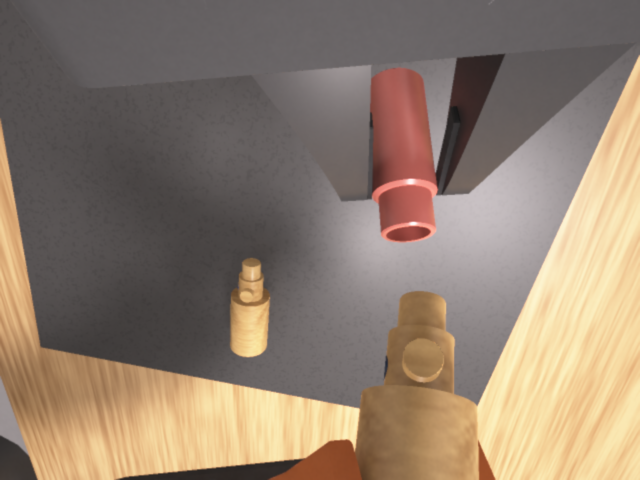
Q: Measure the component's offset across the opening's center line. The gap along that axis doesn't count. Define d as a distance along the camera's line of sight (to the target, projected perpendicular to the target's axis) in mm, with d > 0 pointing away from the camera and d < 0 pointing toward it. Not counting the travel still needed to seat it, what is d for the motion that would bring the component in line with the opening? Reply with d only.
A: -1.6

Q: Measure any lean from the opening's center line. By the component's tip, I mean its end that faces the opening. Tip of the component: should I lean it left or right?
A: Left.

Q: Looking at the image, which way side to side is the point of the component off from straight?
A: Right

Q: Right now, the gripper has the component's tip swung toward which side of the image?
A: Right

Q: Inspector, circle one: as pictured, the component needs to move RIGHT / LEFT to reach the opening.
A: Left

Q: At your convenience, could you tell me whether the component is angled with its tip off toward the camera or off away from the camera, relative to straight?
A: Away

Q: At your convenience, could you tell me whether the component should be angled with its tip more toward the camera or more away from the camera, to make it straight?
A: Toward

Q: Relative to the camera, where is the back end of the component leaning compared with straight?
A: Toward the camera
